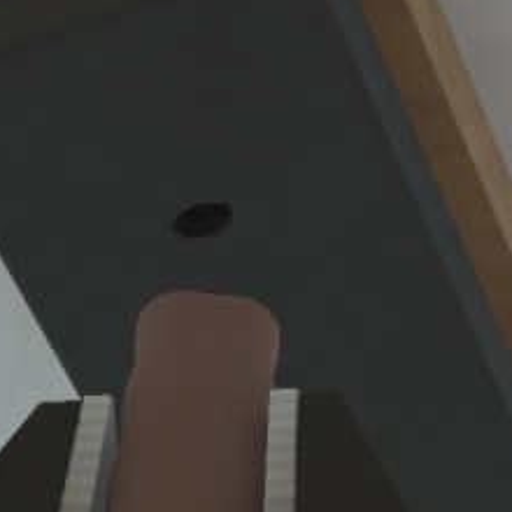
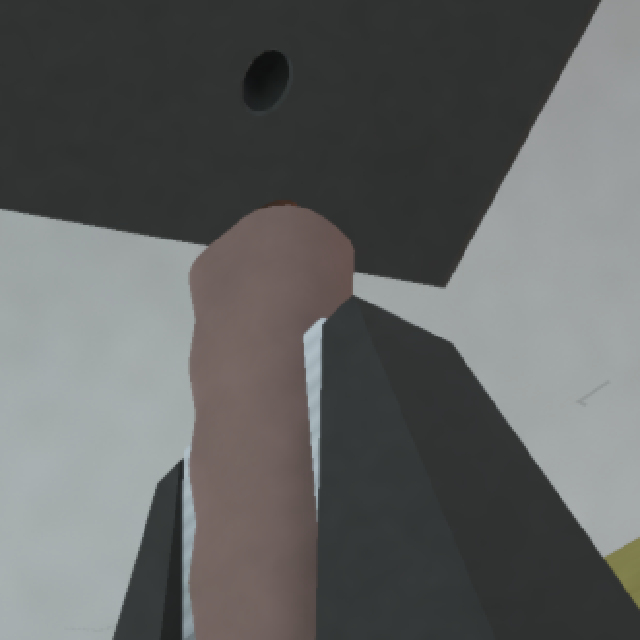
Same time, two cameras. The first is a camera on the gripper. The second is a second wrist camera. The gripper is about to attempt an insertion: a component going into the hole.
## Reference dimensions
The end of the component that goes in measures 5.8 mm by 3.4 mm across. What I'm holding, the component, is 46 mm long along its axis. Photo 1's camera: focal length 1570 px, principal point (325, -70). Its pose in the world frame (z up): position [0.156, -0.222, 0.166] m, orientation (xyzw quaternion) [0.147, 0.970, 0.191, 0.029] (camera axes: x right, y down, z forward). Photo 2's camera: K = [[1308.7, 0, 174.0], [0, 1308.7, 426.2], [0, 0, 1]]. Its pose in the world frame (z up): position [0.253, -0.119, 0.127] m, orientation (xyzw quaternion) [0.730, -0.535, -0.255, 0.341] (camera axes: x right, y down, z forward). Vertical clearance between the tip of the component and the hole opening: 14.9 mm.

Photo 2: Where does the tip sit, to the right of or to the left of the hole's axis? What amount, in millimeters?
Left, 0.5 mm
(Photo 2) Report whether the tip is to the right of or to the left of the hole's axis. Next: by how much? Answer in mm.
Left, 0.5 mm
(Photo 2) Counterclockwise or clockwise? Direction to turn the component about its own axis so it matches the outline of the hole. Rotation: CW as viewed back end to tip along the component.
Counterclockwise
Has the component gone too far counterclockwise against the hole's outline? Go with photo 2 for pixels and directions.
No
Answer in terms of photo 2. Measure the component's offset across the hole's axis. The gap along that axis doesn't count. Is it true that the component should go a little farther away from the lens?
No
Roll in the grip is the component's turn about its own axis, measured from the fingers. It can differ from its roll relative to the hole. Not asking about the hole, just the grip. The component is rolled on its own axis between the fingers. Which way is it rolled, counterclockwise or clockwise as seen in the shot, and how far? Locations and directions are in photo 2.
Clockwise, 9°
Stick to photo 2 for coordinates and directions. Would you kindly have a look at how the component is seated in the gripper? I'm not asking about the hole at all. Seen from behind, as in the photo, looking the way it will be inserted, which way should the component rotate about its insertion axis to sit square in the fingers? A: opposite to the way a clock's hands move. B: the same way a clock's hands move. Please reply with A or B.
A
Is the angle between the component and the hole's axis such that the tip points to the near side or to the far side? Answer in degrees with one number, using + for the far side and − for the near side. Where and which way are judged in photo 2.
0
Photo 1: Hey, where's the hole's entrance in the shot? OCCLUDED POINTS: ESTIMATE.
(203, 221)
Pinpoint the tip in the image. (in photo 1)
(211, 306)
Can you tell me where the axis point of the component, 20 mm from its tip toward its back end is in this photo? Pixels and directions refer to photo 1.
(193, 463)
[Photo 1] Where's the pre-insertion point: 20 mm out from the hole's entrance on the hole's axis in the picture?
(186, 351)
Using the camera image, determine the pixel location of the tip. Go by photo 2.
(268, 222)
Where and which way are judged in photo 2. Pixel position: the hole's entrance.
(265, 83)
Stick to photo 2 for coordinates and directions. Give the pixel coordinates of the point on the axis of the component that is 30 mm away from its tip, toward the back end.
(286, 545)
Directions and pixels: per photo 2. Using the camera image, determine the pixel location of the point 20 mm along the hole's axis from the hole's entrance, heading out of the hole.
(276, 248)
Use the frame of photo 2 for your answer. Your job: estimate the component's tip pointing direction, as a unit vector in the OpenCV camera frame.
[0.01, -0.77, 0.64]
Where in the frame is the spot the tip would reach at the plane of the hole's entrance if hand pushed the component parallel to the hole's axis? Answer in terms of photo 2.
(261, 103)
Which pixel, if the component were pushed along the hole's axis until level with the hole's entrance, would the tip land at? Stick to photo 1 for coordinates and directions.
(221, 213)
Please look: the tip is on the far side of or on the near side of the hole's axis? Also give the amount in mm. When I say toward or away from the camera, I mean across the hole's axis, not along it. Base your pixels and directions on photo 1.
Near side, 1.2 mm
